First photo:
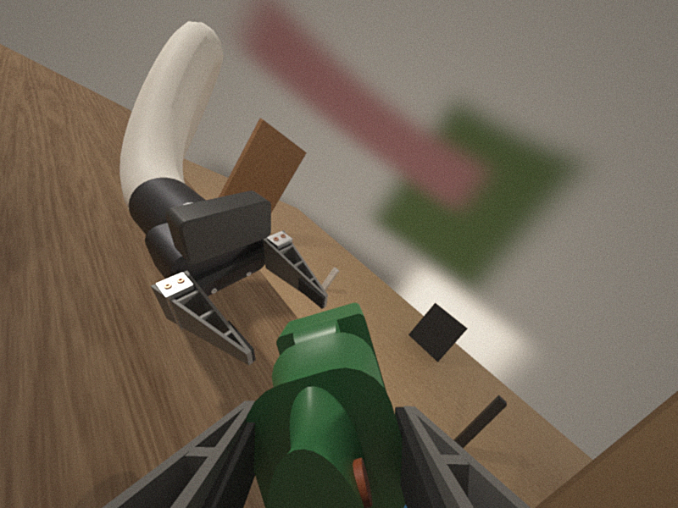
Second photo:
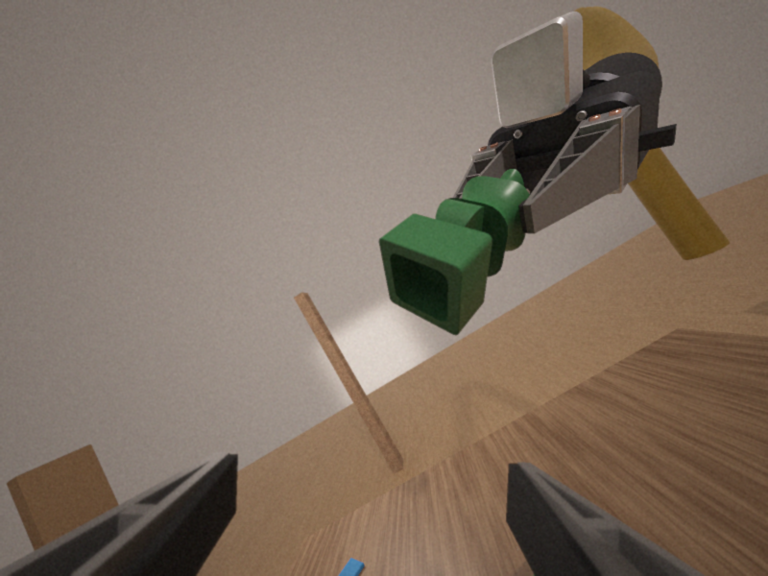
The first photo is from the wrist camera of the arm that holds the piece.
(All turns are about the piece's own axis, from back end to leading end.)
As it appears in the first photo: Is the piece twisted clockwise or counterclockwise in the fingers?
Counterclockwise
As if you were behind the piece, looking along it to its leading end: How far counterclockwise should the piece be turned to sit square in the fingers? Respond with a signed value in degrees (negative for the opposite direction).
-18.6
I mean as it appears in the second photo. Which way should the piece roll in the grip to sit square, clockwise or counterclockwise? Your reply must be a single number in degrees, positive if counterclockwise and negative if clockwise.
18.6
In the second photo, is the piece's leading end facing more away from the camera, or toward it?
Toward
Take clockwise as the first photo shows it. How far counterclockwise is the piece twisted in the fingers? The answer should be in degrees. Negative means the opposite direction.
18.6
